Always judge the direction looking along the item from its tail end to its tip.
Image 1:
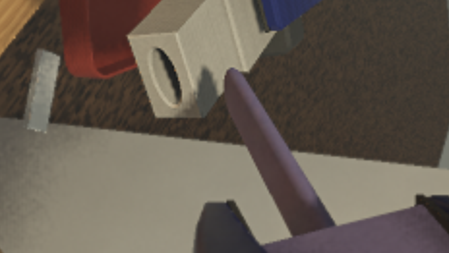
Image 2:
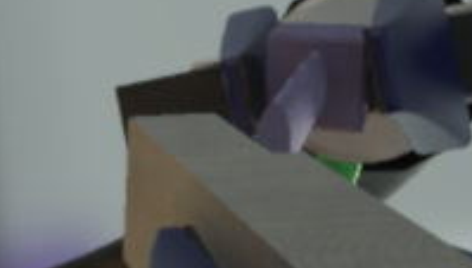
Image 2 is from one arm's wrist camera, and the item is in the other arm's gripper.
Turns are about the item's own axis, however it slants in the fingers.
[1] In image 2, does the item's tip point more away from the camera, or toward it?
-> Toward
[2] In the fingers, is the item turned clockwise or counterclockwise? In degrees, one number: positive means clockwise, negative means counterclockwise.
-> -16
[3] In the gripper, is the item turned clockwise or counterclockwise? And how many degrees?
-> Counterclockwise, 16 degrees
